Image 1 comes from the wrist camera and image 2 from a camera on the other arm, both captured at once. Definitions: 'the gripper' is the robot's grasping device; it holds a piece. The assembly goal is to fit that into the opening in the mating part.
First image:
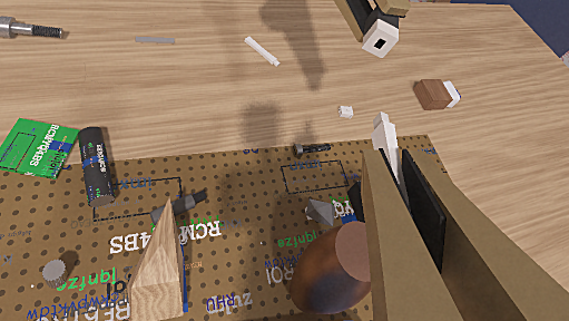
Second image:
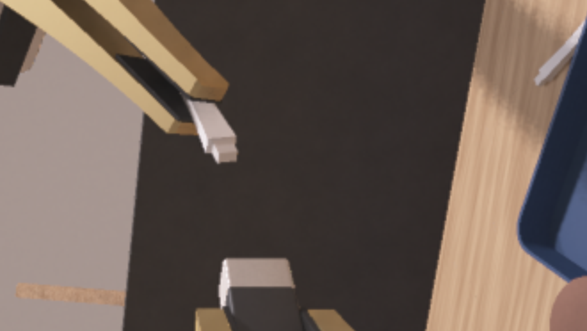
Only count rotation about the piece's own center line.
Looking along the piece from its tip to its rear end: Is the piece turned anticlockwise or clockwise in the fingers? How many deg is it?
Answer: 25.7° anticlockwise
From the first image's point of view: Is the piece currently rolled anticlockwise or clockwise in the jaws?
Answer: Clockwise
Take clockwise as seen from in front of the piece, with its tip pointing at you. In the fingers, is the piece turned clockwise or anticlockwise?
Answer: Anticlockwise
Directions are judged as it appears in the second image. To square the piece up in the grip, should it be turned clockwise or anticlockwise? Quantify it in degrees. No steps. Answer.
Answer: 25.7° clockwise
